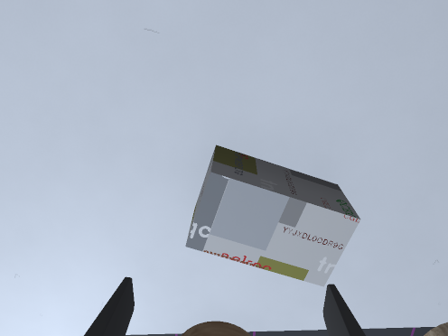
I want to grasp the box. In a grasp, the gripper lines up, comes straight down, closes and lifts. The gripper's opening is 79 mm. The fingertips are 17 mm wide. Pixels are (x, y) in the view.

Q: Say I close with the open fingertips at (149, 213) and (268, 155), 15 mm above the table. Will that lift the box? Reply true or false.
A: false
